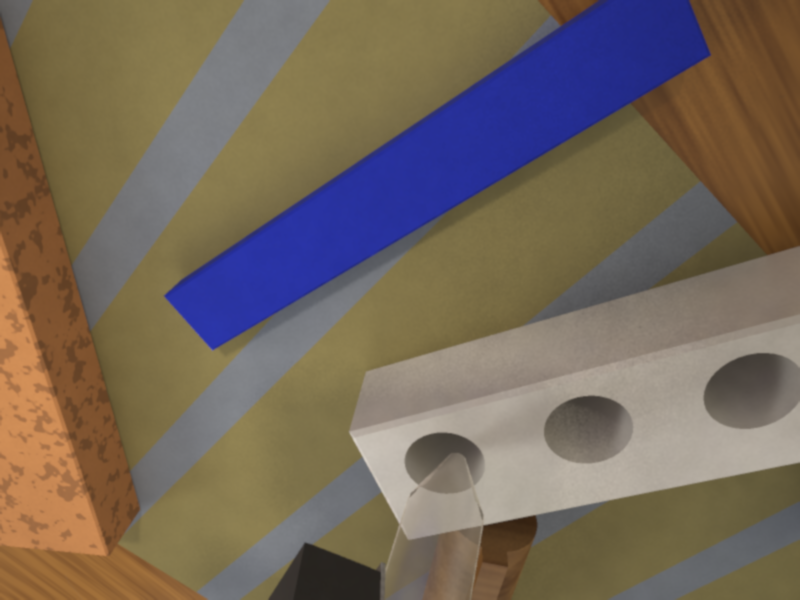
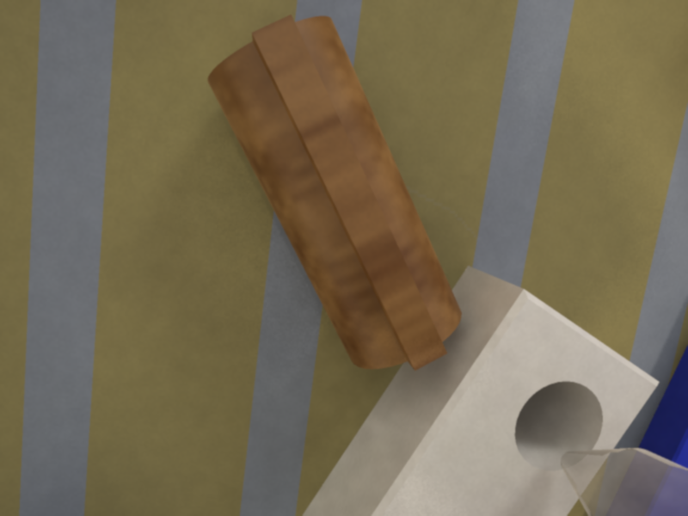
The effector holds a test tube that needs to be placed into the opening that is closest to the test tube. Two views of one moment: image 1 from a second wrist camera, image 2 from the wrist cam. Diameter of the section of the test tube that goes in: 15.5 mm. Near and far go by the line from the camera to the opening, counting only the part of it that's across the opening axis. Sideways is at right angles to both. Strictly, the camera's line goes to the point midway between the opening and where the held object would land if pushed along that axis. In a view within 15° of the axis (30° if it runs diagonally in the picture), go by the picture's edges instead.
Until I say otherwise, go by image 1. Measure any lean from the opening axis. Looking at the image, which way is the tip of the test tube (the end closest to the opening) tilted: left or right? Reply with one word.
right
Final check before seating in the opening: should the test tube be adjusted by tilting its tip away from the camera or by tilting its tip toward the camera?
It should be adjusted by tilting its tip 5° away from the camera.
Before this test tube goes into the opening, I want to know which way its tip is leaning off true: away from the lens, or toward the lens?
Toward the lens
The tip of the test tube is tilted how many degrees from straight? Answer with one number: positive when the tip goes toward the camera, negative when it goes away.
+5°
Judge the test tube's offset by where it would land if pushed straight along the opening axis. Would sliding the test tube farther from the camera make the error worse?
No
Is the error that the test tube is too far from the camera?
No
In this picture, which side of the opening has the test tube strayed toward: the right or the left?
It has strayed toward the right.
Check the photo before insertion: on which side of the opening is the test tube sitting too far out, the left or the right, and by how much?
The right, 2.7 mm
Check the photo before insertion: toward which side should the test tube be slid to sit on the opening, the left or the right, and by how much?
The left, 2.7 mm
